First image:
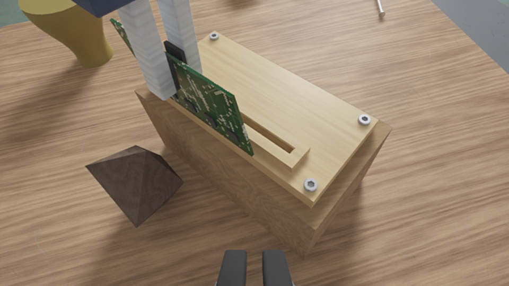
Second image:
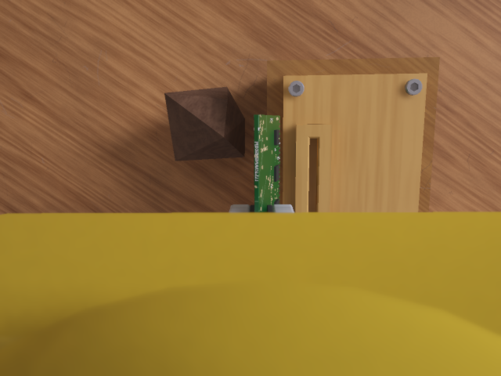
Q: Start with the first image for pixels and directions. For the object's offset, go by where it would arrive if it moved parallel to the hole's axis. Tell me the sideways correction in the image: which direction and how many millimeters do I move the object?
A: Right, 18.3 mm
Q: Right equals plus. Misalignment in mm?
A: -18.3 mm
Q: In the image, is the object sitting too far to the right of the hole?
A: No
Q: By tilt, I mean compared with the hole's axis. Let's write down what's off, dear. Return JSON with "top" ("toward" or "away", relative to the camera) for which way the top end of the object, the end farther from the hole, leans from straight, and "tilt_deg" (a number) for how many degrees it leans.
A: {"top": "toward", "tilt_deg": 4}
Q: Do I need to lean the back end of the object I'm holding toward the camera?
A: No.
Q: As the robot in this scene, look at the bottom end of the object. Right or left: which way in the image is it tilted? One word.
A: right
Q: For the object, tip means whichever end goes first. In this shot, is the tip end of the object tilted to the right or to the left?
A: It's tilted to the right.
